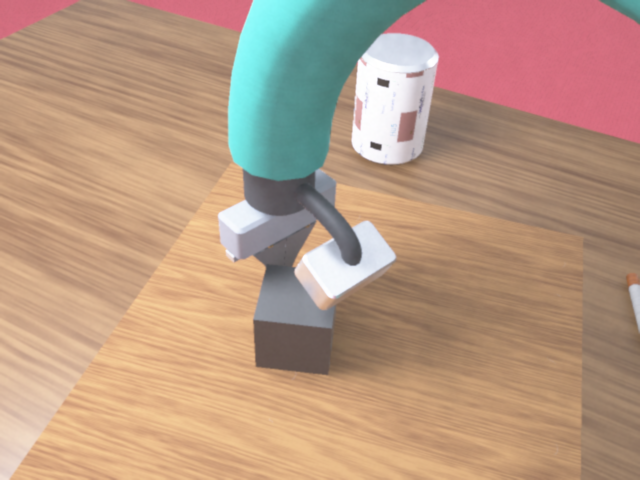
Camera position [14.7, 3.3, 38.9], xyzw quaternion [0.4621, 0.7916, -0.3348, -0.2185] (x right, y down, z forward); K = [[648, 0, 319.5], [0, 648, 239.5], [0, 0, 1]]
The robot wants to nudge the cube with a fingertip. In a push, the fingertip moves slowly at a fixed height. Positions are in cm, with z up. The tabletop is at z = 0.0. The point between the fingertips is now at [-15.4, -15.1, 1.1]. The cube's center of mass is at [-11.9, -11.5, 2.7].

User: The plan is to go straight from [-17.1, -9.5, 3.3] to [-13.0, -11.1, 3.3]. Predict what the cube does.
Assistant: It slides along with almost no turn.
